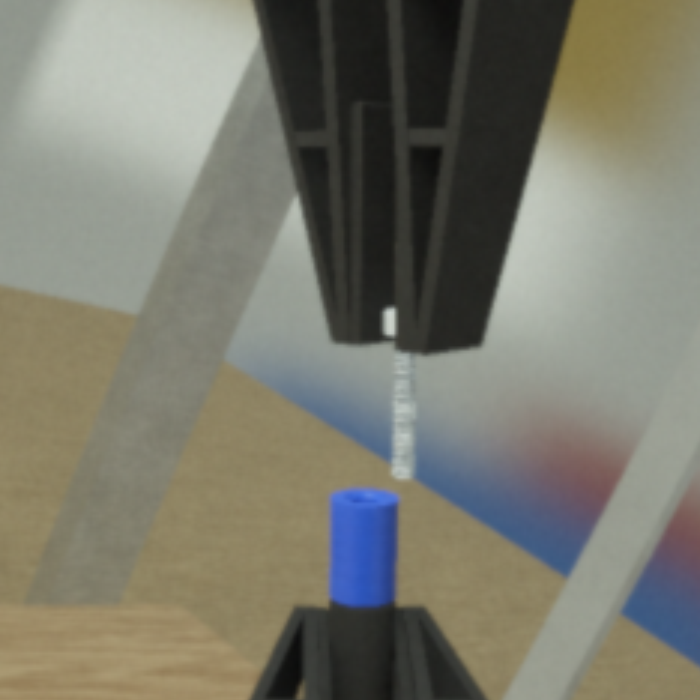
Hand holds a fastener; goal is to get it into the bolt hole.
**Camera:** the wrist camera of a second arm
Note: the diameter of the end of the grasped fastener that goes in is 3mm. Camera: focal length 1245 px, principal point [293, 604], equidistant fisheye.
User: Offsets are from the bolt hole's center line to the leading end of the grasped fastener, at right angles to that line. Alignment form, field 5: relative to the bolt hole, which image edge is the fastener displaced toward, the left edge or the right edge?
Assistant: Right edge
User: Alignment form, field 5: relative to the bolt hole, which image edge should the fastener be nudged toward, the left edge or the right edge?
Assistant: Left edge
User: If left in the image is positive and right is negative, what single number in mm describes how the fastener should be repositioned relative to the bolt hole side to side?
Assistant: +5 mm
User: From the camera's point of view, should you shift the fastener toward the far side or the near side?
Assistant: The far side
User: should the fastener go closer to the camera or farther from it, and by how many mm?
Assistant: farther from the camera, 6 mm
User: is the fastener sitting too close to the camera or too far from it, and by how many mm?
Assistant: too close to the camera, 6 mm
